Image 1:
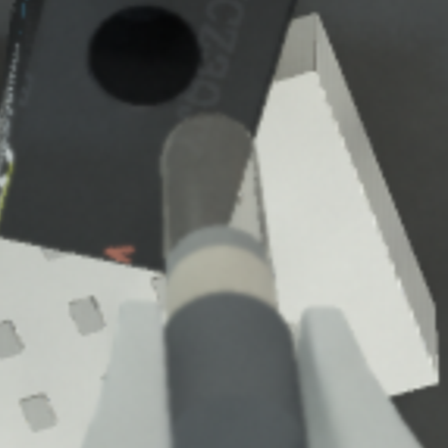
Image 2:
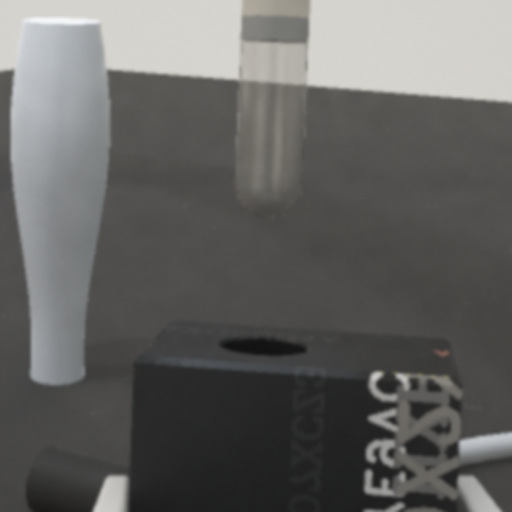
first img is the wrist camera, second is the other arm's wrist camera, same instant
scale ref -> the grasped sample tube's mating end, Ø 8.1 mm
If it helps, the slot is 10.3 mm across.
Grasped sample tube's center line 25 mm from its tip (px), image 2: [275, 10]
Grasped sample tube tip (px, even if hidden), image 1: [208, 139]
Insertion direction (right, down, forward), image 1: [0.00, -0.31, 0.95]
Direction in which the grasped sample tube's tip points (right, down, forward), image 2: [-0.04, 1.00, 0.03]
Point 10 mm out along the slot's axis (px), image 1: [145, 108]
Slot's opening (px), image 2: [264, 345]
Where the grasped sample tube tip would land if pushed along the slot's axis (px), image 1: [201, 64]
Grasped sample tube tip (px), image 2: [267, 217]
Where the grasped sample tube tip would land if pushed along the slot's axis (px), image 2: [262, 336]
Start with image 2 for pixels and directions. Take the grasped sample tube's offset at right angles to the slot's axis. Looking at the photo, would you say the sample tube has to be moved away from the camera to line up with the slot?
No
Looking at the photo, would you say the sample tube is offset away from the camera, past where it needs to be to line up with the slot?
Yes
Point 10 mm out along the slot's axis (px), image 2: [267, 260]
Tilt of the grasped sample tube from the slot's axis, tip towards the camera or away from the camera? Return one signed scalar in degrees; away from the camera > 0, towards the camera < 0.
0
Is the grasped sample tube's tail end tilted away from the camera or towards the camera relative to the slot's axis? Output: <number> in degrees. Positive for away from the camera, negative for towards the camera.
0
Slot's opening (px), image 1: [144, 58]
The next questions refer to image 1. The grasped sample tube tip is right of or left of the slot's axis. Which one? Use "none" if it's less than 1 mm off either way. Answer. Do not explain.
Right
